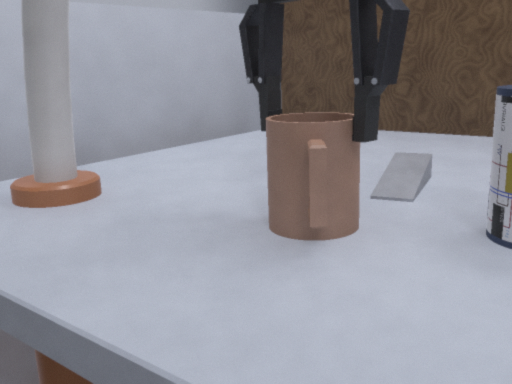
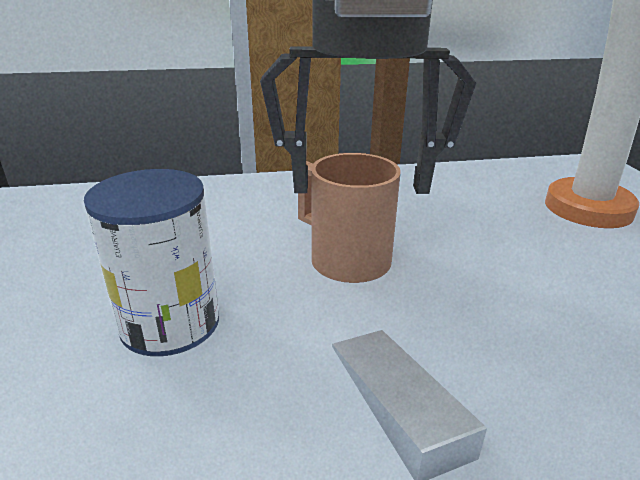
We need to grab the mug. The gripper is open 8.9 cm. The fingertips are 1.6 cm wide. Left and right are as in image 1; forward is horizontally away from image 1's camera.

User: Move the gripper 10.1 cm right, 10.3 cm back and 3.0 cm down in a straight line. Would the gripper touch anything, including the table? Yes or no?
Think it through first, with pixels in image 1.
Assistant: Path of the gripper's tip: (314, 135) to (492, 199)
Height above the table: 7.4 cm to 4.4 cm
After 1.3 cm, a finger hits the mug at (282, 114).
Answer: Yes
